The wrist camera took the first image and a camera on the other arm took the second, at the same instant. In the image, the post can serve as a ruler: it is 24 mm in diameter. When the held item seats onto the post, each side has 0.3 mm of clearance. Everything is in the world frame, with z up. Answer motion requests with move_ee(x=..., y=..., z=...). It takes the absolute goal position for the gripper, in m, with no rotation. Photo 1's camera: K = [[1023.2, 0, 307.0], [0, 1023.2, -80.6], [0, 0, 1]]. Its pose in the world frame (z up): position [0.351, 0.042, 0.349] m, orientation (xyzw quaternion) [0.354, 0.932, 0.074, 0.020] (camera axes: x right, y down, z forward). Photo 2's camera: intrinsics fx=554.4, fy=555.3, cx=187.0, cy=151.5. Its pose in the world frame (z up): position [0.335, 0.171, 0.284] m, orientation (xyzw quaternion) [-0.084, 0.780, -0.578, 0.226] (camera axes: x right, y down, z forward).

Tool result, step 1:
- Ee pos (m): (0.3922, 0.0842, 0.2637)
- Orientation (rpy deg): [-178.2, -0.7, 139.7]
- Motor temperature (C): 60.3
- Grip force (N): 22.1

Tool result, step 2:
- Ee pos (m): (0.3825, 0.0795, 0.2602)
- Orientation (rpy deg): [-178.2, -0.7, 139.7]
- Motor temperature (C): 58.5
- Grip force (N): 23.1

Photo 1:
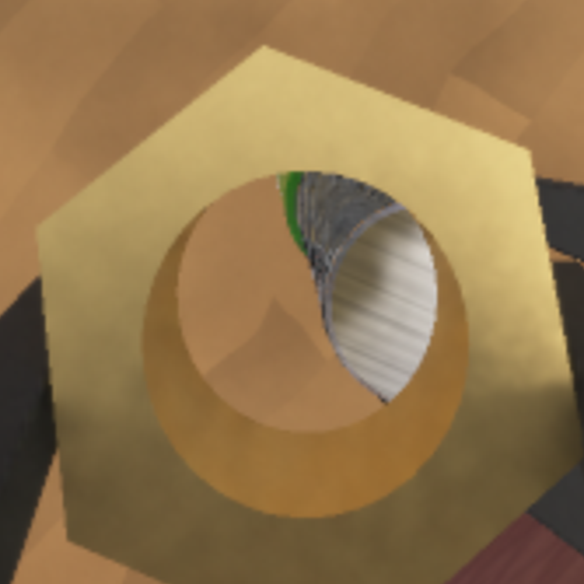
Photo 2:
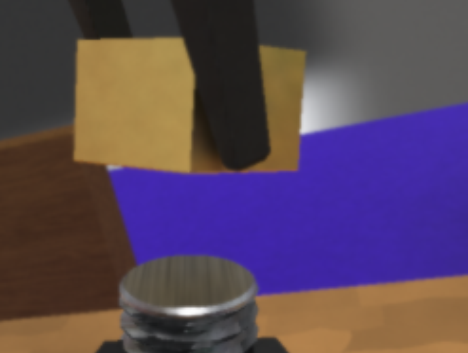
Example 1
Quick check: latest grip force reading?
23.1 N

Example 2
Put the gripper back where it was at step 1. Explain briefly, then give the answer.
Now at (0.3825, 0.0795, 0.2602)
Move by (0.0097, 0.0047, 0.0035)
x: 0.3825 + 0.0097 = 0.3922
y: 0.0795 + 0.0047 = 0.0842
z: 0.2602 + 0.0035 = 0.2637
=> move_ee(x=0.3922, y=0.0842, z=0.2637)
